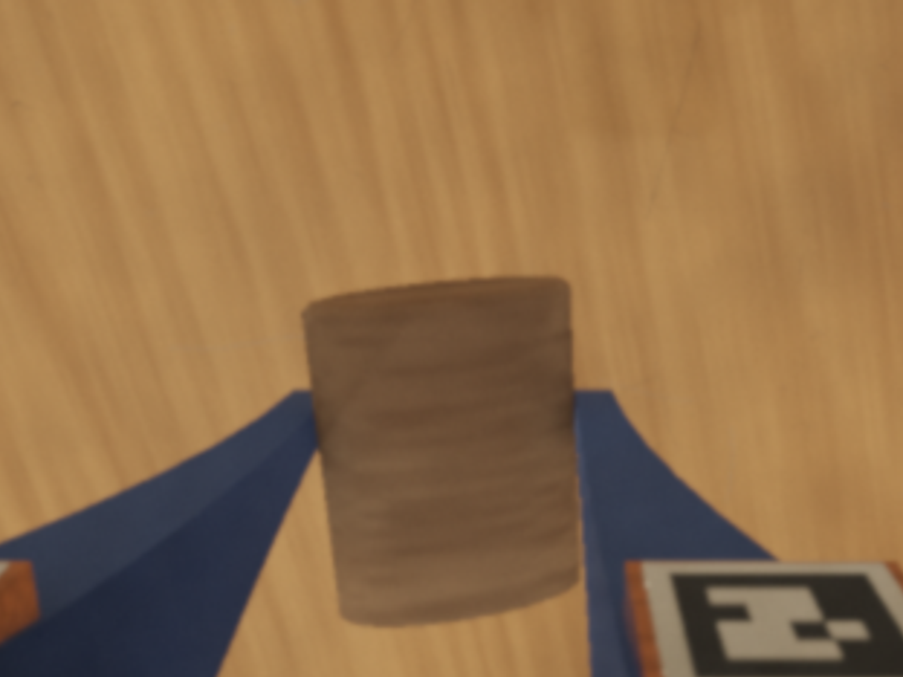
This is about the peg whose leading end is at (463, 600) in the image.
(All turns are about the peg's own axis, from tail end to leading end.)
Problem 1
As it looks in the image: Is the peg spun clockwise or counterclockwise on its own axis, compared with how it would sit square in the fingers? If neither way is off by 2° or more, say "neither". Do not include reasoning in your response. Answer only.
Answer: counterclockwise
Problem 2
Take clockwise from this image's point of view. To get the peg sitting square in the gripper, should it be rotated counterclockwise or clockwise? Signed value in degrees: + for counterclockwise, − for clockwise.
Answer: -14
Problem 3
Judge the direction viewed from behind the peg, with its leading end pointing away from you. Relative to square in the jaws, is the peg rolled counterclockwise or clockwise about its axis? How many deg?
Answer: 14° counterclockwise
